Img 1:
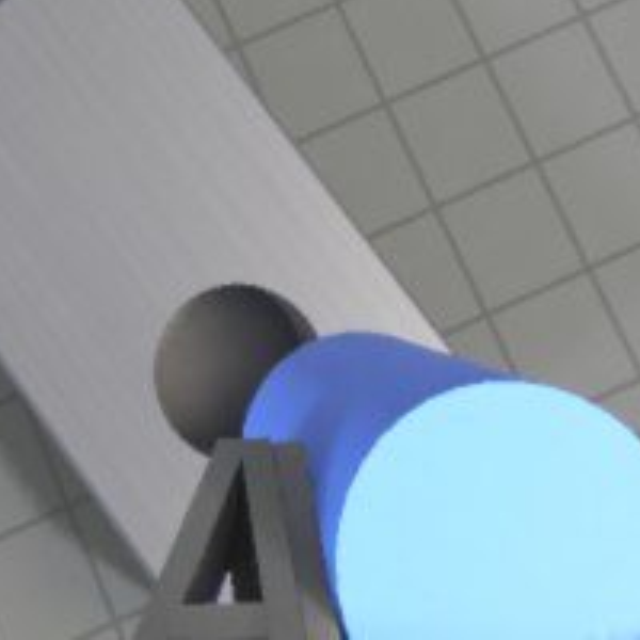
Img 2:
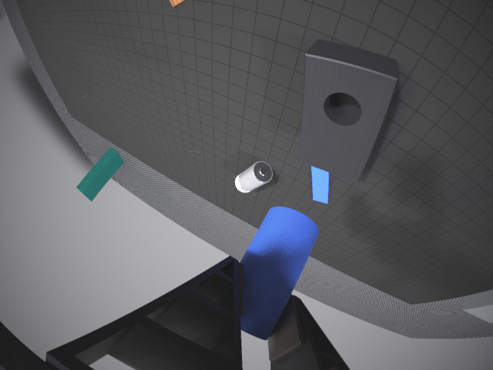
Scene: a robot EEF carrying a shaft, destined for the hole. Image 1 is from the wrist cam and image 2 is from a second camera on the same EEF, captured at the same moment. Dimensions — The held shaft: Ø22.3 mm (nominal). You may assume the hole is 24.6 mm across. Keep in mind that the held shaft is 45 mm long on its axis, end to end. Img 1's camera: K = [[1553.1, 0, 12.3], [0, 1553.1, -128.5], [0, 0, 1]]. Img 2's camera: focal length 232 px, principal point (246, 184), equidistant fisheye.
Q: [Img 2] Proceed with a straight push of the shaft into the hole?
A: Yes. It's lined up and straight, so guide it straight in.

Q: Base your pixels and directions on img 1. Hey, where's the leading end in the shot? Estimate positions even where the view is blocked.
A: (365, 460)

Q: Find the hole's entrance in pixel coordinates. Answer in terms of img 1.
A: (240, 373)

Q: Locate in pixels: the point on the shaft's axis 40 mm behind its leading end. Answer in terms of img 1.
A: (494, 554)

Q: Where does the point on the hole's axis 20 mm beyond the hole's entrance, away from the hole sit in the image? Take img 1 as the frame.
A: (260, 388)

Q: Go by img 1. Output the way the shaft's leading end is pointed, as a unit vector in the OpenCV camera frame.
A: [0.01, 0.22, 0.98]

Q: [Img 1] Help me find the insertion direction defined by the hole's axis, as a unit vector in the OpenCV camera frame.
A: [0.01, 0.22, 0.98]

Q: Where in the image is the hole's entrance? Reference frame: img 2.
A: (342, 109)

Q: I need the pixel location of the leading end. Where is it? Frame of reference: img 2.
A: (293, 223)

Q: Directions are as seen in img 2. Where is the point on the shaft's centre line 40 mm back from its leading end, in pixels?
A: (245, 313)

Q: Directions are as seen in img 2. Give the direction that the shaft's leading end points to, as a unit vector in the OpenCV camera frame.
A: [0.48, -0.75, 0.46]

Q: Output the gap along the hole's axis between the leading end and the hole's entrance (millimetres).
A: 82.3 mm

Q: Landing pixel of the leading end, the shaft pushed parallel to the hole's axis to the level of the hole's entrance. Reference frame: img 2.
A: (341, 109)

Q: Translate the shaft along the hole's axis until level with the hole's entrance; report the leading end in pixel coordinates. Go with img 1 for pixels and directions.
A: (244, 372)
